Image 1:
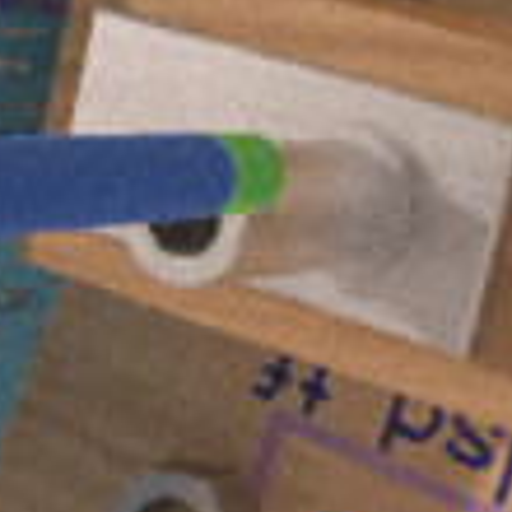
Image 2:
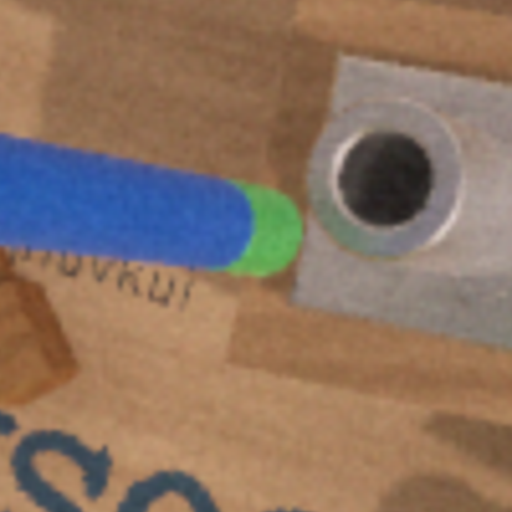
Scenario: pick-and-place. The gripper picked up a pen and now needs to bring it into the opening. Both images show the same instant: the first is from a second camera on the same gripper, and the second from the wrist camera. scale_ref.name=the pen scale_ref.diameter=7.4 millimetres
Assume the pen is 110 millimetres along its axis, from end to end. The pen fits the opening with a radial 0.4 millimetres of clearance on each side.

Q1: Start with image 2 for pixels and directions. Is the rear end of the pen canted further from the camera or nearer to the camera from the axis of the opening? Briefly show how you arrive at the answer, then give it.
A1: If it were straight, the pen would be seen about 19° from end-on
It's seen about 23° from end-on
Its rear end leans 23 - 19 = 4° further from the camera, so its leading end points nearer to the camera
Answer: further

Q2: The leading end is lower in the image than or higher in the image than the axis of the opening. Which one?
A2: lower

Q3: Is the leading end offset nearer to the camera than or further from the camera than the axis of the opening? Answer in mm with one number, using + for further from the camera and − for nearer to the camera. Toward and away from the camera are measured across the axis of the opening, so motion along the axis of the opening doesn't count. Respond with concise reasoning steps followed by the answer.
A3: Image 2: leading end at (265, 232), opening at (383, 178)
Image 1: leading end at (252, 172), opening at (180, 214)
Let g be the gap along the axis, d the offset away from image 2's camera, and s the offset downward in image 2
s ≈ 6.7 mm
In image 2 it looks 8.2 mm out along the axis: 0.29 g + 0.95 d - 0.06 s = 8.2
In image 1 it looks -6.8 mm out along the axis: 0.53 g - 0.79 d - 0.31 s = -6.8
Solving: g = 3.2 mm, d = 8.1 mm
Answer: 8.1
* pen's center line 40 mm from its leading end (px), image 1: (20, 185)
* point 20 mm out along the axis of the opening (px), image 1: (60, 222)
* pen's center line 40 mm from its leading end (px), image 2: (37, 196)
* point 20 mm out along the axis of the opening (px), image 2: (310, 156)
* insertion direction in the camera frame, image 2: [0.25, 0.07, 0.97]
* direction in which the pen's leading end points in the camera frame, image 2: [0.31, 0.07, 0.95]
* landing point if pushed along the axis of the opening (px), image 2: (277, 234)
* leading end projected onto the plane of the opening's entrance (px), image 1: (268, 171)
